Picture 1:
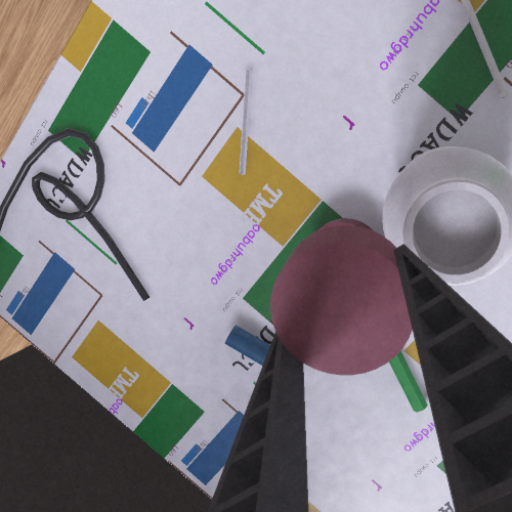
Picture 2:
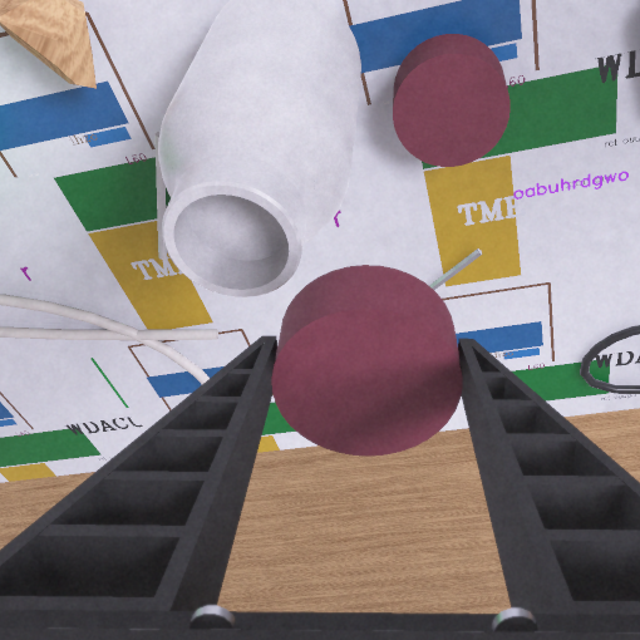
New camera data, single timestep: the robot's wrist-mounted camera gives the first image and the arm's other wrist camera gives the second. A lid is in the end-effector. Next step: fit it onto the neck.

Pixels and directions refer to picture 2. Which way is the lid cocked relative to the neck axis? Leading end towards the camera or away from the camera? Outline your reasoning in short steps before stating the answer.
If it were straight, the lid would be seen about 43° from end-on
It's seen about 36° from end-on
Its tail end leans 43 - 36 = 7° towards the camera, so its leading end points away from the camera
So: Away
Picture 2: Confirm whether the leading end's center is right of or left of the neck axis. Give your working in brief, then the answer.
Leading end at [367, 341], neck at [231, 244]
Gap along the axis ≈ 28.7 mm
Pushed straight on, it lands at [371, 275]
Its miss has a component of 142.9 px right
Scale that way ≈ 3.42 px/mm
Offset = 142.9 / 3.42 = 41.8 mm
So: Right
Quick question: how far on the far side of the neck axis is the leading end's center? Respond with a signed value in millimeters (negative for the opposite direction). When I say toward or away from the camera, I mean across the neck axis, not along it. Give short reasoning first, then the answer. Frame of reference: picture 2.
Leading end at [367, 341], neck at [231, 244]
Gap along the axis ≈ 28.7 mm
Pushed straight on, it lands at [371, 275]
Its miss has a component of 3.5 px away from the camera
Scale that way ≈ 2.72 px/mm
Offset = 3.5 / 2.72 = 1.3 mm
So: +1.3
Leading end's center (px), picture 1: [346, 289]
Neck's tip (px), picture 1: [456, 233]
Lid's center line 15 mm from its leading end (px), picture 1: [342, 305]
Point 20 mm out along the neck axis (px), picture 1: [458, 241]
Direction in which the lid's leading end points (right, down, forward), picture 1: [0.15, -0.36, 0.92]
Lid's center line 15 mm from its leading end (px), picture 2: [367, 375]
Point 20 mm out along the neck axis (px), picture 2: [218, 288]
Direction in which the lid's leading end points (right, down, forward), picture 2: [0.00, -0.63, 0.78]
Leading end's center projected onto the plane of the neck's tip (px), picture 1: [356, 271]
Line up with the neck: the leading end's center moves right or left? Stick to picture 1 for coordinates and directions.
Right
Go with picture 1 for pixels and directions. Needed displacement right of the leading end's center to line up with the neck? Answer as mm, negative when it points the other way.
+38.2
